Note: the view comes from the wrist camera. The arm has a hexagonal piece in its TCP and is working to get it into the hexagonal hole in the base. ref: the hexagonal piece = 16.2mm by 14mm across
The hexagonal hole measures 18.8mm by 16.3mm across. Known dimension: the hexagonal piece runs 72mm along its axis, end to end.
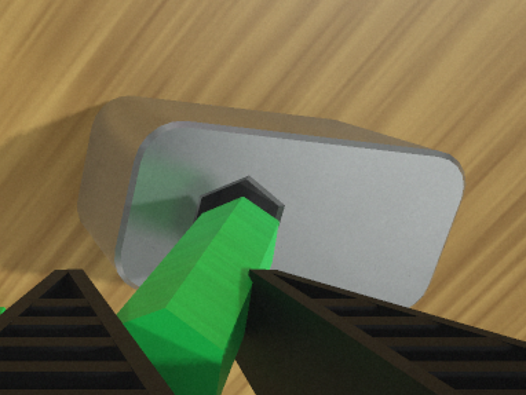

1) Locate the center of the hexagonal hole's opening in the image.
(235, 225)
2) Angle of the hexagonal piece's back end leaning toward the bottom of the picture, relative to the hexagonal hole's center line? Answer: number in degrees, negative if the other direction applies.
-1.4
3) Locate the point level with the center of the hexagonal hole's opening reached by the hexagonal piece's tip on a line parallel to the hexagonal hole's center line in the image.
(216, 222)
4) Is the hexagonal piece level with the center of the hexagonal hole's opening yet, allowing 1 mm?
no
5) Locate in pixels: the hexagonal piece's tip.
(236, 237)
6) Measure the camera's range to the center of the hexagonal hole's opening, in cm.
18.2 cm
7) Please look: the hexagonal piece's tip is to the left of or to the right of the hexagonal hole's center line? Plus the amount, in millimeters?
left, 4.1 mm
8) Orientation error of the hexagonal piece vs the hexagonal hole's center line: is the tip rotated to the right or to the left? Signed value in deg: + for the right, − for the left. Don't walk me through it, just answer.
27.2
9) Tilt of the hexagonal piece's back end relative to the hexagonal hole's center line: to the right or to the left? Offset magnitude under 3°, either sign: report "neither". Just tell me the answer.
left
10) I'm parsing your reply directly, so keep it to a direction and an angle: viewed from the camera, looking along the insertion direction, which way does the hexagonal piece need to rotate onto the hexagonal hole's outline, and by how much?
clockwise 6.5°
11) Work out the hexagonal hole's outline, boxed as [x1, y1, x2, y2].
[193, 182, 278, 266]
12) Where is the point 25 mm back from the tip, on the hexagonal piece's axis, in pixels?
(217, 270)
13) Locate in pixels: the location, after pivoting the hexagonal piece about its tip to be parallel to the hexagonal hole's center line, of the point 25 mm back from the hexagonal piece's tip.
(291, 279)
